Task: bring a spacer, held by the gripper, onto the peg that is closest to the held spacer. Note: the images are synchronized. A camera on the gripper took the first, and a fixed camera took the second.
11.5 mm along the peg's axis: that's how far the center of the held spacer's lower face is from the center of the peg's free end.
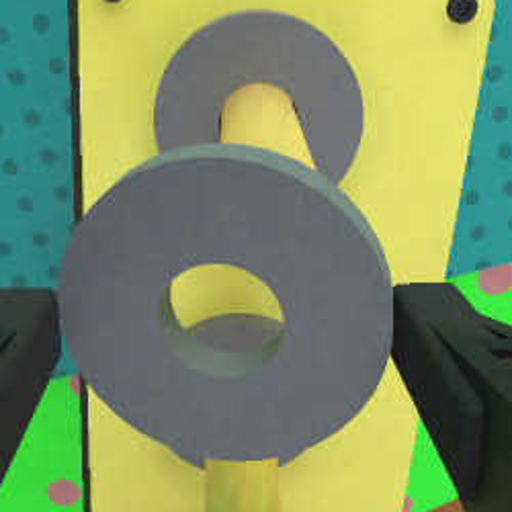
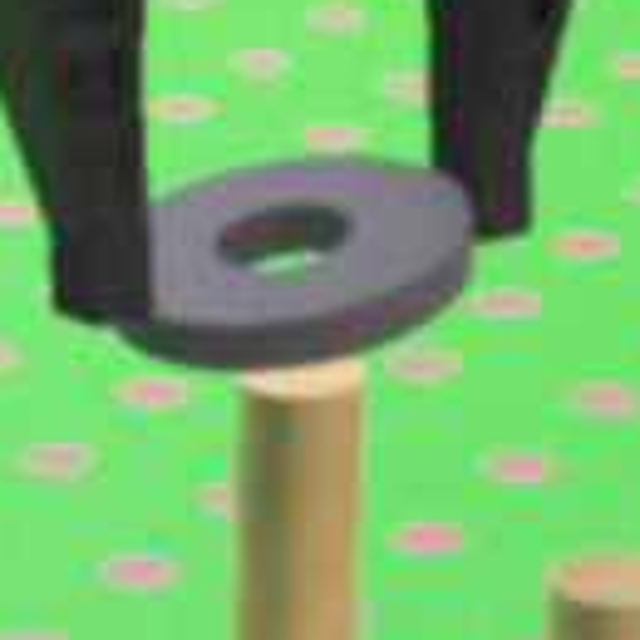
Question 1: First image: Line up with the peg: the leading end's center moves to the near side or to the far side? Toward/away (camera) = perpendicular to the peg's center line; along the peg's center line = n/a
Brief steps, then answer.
The first image: leading end at [229, 299], peg at [274, 210]
The second image: leading end at [290, 286], peg at [300, 373]
Let g be the gap along the axis, d the offset away from the first image's camera, and s the offset to the right in the first image
s ≈ -5.8 mm
In the first image it looks 8.5 mm out along the axis: 0.35 g + 0.93 d + 0.08 s = 8.5
In the second image it looks 7.9 mm out along the axis: 0.93 g - 0.28 d + 0.23 s = 7.9
Solving: g = 11.5 mm, d = 5.3 mm
=> Near side
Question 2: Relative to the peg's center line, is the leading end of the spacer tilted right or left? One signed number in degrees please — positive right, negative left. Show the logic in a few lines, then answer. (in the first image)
Leading end at [229, 299]
10 mm back along its center line: [210, 346]
If it were straight, that would be at [230, 346]
The difference has a component of 19.9 px left
At about 10.52 px/mm, that's 19.9 / 10.52 = 1.9 mm
Its rear end leans asin(1.9 / 10) = 11° that way, so its leading end points right
=> 11
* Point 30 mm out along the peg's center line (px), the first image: [296, 334]
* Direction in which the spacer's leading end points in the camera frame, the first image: [0.16, -0.42, 0.89]
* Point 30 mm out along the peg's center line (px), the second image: [309, 66]
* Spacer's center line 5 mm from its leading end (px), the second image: [283, 237]
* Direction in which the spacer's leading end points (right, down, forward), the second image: [0.19, 0.82, 0.54]
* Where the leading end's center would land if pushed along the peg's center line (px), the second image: [287, 403]
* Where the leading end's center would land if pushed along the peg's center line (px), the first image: [228, 257]
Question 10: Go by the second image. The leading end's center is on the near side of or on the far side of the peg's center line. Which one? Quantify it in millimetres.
Near side, 7.8 mm
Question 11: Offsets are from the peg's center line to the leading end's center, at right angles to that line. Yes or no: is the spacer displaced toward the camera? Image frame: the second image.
Yes
